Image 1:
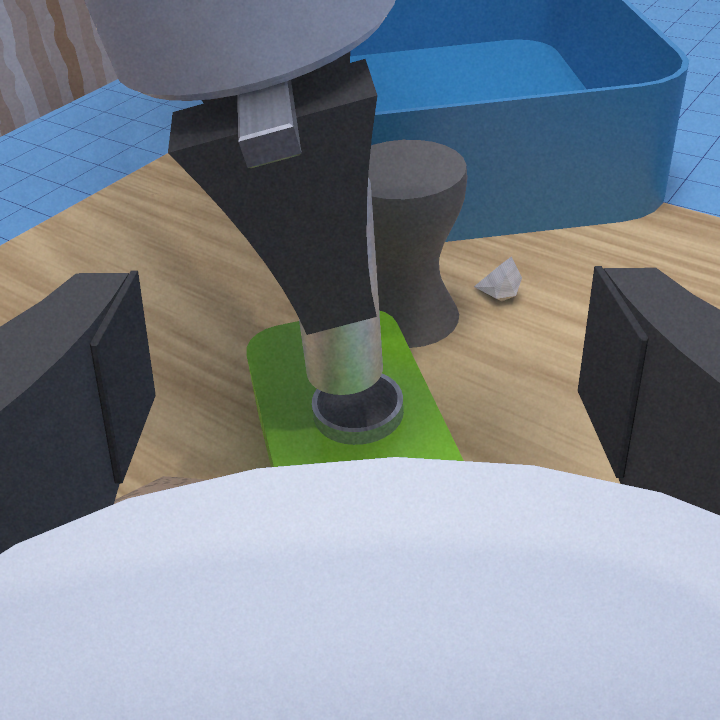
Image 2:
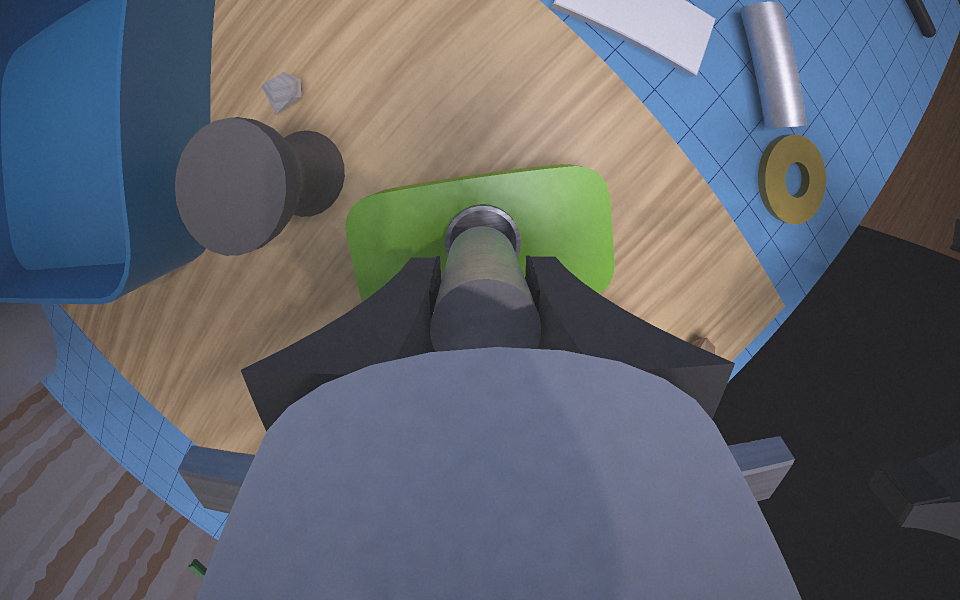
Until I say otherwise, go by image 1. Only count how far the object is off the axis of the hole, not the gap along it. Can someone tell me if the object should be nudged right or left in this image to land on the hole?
It should be nudged right.
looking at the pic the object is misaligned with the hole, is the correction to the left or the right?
to the right
